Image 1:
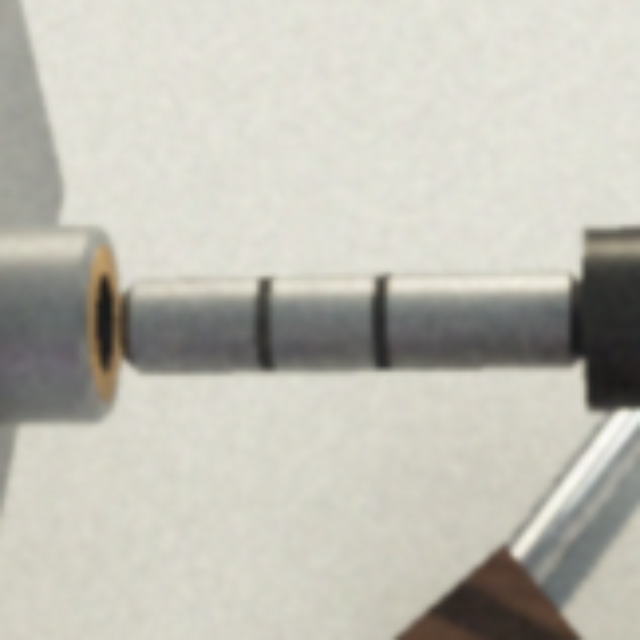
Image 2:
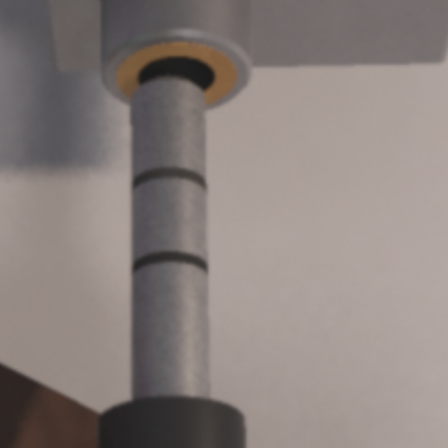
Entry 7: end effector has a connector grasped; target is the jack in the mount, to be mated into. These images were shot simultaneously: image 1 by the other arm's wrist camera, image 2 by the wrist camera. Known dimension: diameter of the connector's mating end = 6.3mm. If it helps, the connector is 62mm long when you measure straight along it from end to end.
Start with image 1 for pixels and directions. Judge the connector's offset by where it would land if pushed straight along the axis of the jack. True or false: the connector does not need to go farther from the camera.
False

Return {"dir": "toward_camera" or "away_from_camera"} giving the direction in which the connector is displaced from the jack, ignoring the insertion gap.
{"dir": "toward_camera"}

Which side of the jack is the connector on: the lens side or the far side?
the lens side
